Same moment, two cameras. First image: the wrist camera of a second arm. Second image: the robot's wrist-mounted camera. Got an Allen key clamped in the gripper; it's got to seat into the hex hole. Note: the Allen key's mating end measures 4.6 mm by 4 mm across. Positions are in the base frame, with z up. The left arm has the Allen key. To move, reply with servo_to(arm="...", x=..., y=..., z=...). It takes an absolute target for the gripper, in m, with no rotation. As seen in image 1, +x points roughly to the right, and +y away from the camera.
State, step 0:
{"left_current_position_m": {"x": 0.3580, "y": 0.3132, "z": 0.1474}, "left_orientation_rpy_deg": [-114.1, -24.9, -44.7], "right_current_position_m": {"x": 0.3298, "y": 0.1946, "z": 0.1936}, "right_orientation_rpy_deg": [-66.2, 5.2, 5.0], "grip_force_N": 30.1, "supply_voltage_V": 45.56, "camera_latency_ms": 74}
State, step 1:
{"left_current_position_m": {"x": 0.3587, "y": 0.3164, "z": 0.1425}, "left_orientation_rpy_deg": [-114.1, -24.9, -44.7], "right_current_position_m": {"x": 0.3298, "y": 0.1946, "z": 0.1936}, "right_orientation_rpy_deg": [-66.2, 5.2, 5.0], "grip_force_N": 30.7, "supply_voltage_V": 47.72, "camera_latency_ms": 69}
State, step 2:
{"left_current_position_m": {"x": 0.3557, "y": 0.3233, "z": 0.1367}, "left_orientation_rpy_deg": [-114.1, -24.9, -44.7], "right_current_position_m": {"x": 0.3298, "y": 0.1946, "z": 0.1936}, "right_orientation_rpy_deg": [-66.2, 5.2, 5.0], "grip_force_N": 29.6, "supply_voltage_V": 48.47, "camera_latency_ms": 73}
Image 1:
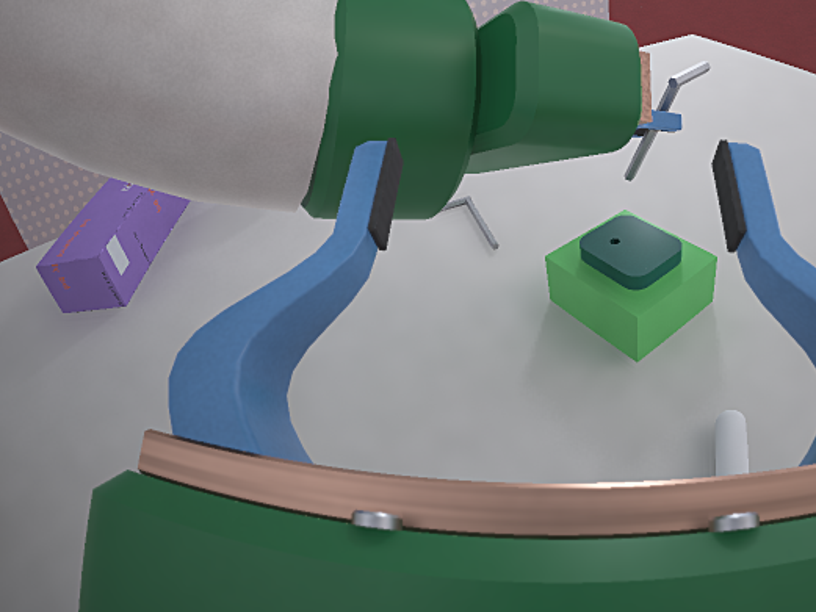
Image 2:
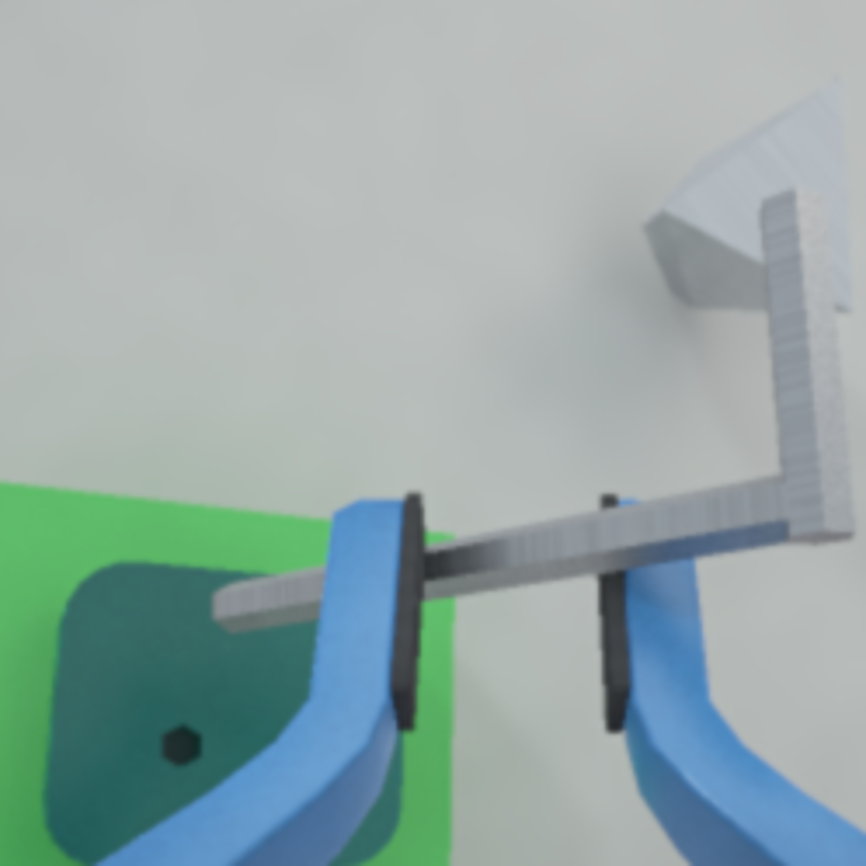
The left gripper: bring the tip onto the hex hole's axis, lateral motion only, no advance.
servo_to(arm="left", x=0.3488, y=0.3147, z=0.1367)
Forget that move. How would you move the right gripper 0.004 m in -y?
servo_to(arm="right", x=0.3298, y=0.1906, z=0.1936)
